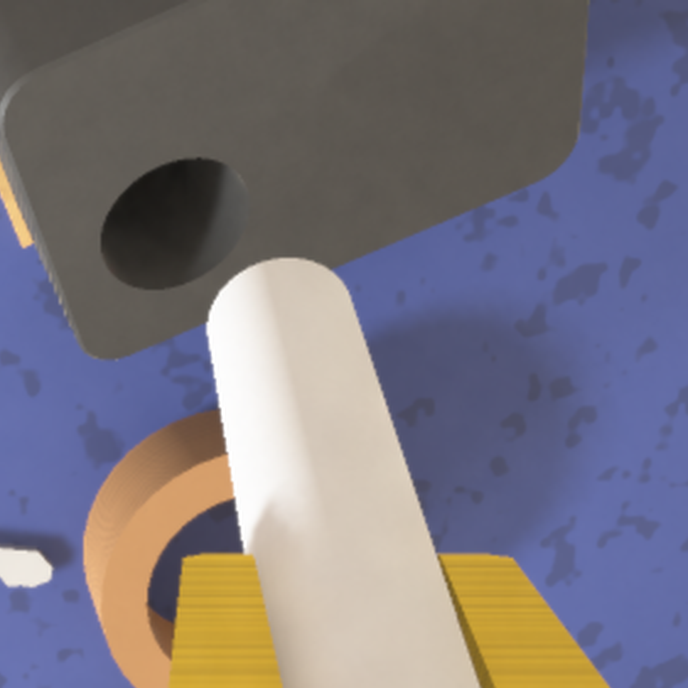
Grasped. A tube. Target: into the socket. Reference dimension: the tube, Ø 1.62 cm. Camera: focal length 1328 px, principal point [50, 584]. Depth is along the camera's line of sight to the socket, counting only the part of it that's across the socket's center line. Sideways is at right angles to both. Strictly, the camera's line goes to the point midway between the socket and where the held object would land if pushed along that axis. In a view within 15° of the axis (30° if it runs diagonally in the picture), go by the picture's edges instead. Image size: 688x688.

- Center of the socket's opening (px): [175, 226]
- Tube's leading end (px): [280, 323]
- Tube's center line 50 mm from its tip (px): [356, 633]
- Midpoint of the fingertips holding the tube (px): [342, 570]
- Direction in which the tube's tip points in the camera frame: [0.00, -0.67, 0.74]
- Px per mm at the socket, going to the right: 7.8
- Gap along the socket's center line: 31 mm
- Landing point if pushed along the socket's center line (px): [186, 162]
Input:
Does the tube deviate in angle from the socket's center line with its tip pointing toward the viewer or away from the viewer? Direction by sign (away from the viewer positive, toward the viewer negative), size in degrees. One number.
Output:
18
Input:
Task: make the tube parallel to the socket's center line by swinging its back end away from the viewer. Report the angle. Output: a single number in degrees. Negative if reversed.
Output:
18
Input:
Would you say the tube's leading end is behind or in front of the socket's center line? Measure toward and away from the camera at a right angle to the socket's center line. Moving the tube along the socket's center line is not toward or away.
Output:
In front
